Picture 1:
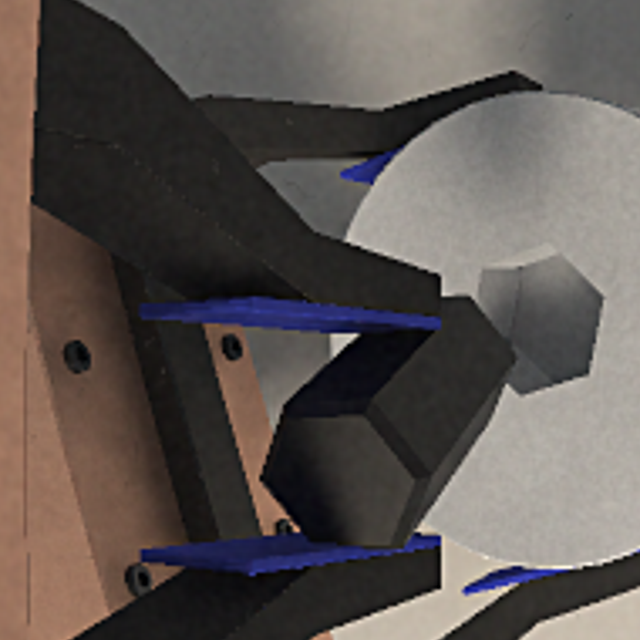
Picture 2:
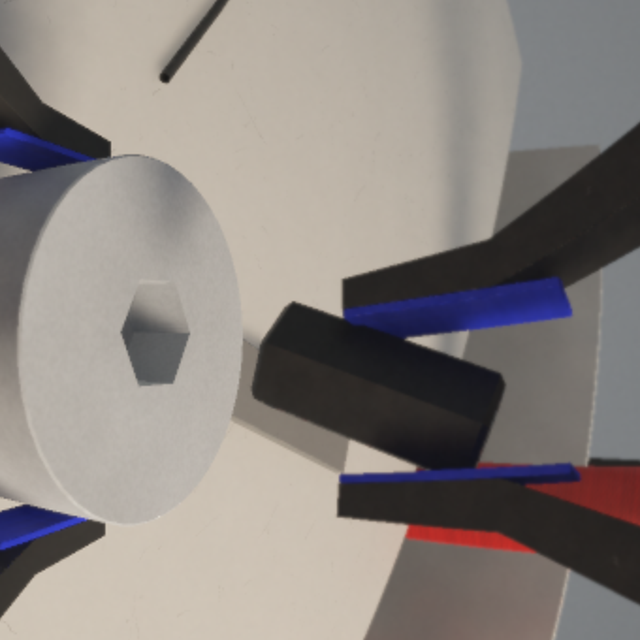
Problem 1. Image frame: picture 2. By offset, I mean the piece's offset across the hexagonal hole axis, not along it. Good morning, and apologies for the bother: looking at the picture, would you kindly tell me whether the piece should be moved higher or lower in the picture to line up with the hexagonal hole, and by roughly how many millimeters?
Higher, by 3 mm
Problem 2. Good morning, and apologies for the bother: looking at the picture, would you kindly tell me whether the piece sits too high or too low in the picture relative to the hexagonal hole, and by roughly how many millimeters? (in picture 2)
Too low, by 3 mm
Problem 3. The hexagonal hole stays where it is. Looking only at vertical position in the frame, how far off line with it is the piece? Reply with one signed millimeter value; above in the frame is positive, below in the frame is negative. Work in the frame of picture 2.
-3 mm
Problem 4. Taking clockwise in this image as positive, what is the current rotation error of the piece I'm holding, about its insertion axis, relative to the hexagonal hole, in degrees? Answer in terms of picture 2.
+15°
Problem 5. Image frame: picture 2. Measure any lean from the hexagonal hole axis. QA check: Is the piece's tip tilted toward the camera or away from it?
The tip is tilted 5° toward the camera.
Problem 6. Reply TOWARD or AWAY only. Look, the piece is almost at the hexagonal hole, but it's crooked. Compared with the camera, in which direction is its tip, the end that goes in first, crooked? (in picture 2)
TOWARD
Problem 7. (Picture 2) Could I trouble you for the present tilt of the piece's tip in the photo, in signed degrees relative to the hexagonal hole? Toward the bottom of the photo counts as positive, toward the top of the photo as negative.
-18°
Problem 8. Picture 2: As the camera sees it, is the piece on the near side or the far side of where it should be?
the near side
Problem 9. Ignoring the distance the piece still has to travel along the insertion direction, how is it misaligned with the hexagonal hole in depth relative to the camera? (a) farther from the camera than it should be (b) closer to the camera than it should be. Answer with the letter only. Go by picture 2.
b
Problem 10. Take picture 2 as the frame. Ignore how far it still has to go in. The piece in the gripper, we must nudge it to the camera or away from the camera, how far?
Away from the camera, 2 mm.
